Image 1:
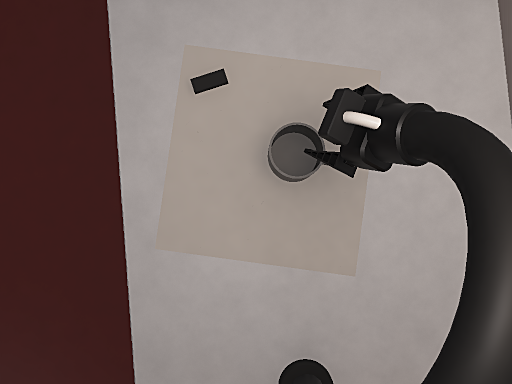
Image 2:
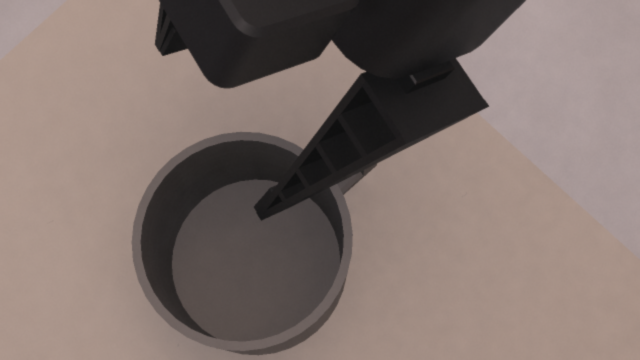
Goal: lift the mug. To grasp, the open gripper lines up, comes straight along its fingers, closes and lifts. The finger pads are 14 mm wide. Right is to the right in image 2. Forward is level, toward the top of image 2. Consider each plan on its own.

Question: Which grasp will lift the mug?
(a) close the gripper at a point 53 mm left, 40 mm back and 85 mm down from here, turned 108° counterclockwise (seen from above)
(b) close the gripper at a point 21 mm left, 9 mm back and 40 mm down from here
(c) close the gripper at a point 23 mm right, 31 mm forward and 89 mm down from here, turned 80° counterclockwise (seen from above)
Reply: (b)
